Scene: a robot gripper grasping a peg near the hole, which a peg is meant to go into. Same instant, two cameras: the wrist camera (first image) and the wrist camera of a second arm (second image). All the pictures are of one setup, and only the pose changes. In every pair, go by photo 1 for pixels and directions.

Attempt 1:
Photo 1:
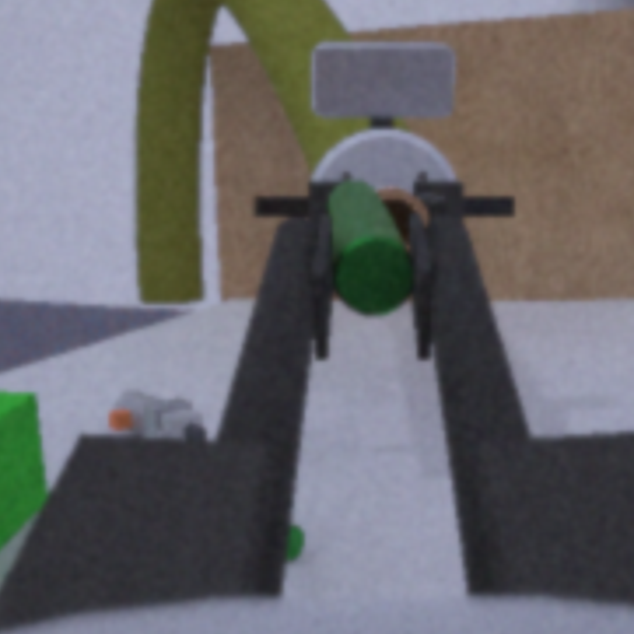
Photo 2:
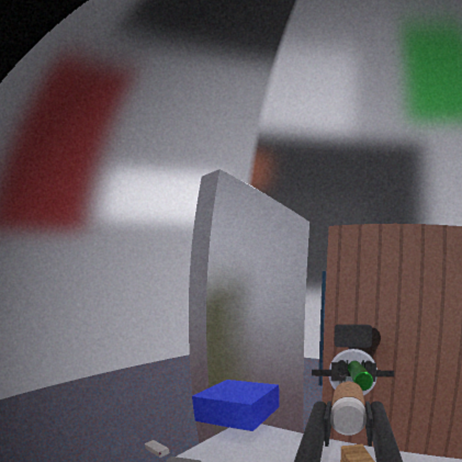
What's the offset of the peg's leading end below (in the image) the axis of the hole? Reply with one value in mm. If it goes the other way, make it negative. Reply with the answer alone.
-6.1
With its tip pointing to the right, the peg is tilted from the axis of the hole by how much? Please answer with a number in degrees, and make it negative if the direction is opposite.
-3
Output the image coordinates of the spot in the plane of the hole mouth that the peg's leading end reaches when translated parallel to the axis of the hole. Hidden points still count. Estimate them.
(355, 203)
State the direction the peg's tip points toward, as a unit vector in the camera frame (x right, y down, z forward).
[-0.05, -0.04, 1.00]

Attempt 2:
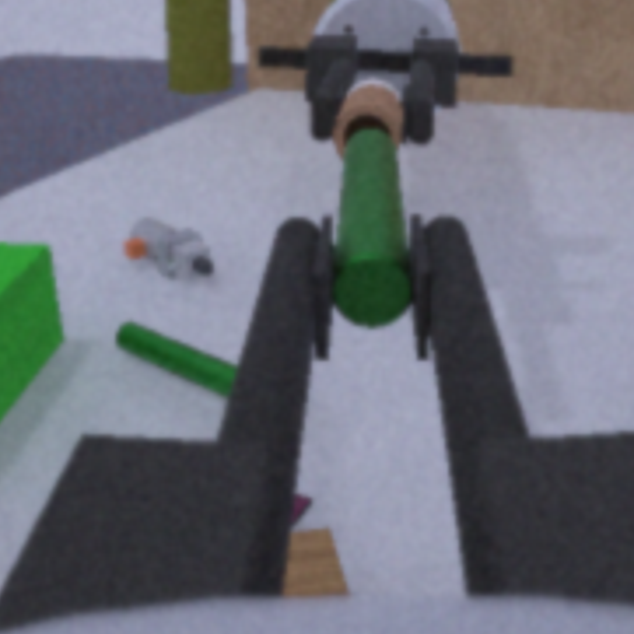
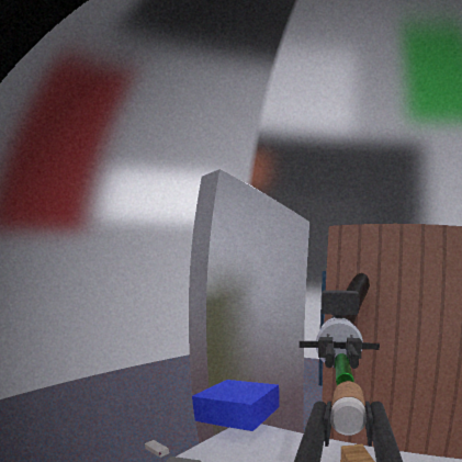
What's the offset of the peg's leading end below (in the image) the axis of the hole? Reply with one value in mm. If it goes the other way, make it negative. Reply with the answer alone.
-2.5
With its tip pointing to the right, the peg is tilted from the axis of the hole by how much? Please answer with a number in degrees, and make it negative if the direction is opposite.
-3
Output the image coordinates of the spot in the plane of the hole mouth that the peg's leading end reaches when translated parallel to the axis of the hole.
(375, 130)
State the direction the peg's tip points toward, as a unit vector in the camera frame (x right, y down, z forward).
[0.01, -0.22, 0.97]

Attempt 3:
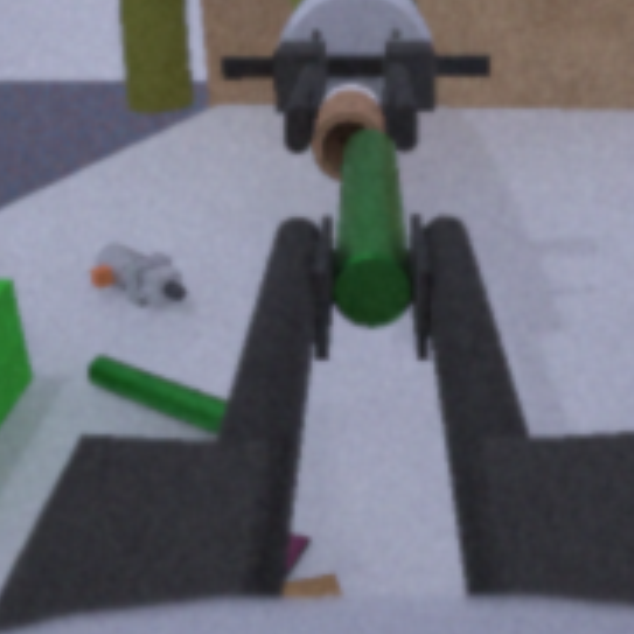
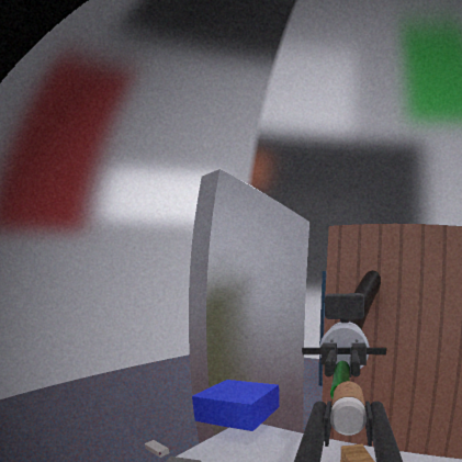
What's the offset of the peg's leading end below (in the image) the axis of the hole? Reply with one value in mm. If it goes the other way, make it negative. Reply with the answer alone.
0.4
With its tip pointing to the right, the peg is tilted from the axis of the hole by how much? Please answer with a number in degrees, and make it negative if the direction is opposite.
0
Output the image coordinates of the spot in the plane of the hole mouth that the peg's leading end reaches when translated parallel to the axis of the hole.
(369, 149)
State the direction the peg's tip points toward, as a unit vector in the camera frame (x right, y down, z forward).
[0.00, -0.22, 0.97]
